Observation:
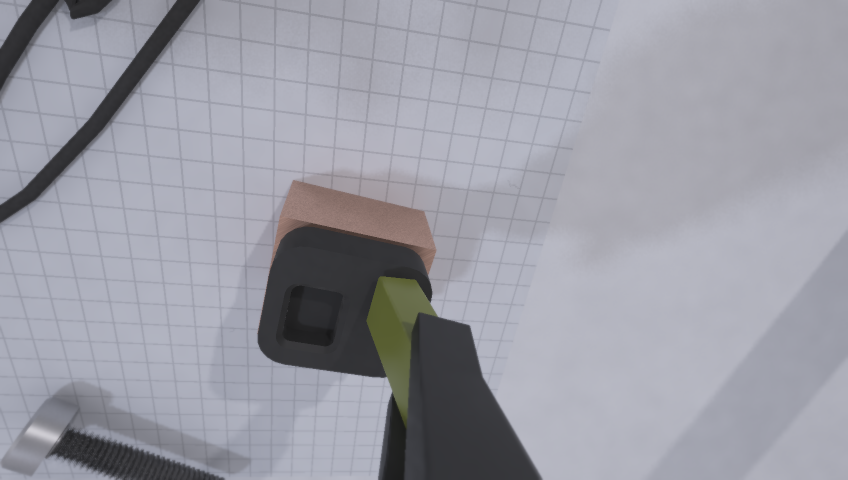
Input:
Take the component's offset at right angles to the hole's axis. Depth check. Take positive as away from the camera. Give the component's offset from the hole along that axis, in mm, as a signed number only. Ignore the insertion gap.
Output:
-7.3
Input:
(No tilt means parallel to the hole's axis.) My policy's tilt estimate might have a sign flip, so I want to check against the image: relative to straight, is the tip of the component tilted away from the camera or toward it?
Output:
The tip is tilted toward the camera.
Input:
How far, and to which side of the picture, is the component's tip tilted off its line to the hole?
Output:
10° to the left
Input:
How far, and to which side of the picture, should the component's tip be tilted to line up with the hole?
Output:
10° to the right
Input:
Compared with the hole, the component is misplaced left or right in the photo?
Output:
Right
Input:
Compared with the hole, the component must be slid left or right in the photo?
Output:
Left
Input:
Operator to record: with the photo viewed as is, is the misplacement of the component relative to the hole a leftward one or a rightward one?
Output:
Rightward
